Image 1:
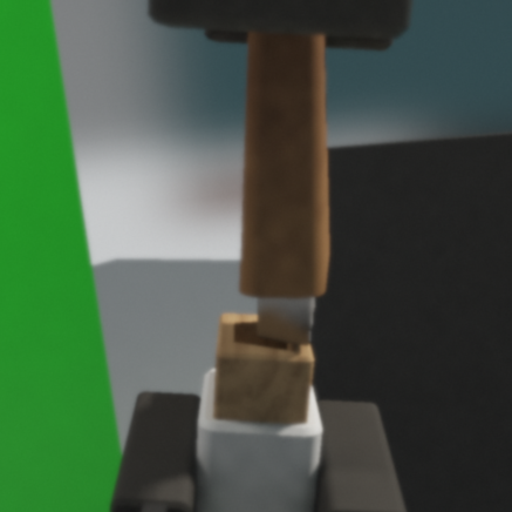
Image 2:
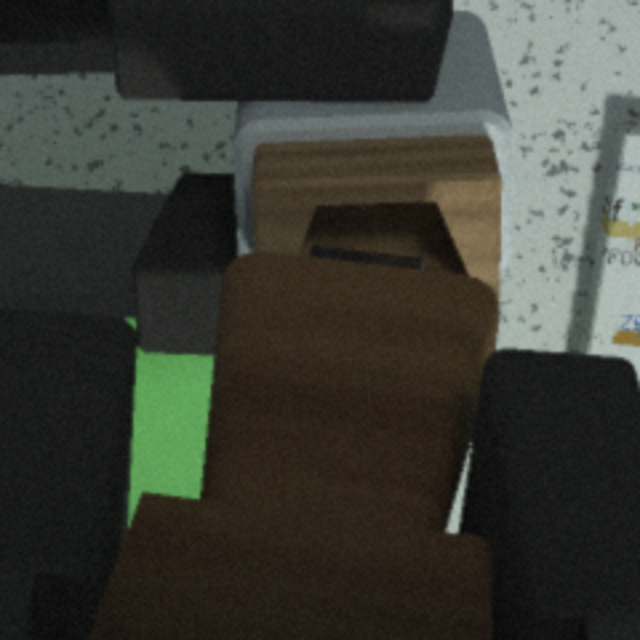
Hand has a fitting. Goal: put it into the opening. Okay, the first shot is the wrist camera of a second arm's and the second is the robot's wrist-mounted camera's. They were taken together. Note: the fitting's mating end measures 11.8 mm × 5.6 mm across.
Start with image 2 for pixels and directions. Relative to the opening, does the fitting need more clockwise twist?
No.
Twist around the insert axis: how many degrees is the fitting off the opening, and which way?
7°, clockwise
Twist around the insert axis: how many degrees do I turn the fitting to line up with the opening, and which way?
7°, counterclockwise
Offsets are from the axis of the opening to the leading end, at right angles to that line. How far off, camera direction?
2 mm too far from the camera.
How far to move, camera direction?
2 mm toward the camera.
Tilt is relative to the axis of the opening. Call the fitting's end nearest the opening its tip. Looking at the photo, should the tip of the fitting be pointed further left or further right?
It should be pointed further left.
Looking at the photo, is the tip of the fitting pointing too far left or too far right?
It's pointing too far right.
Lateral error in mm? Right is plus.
-1 mm
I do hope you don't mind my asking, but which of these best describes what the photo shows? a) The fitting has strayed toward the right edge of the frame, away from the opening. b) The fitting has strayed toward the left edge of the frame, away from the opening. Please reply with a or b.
b
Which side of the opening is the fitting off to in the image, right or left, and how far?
Left, 1 mm
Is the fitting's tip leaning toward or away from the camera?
It's leaning away from the camera.
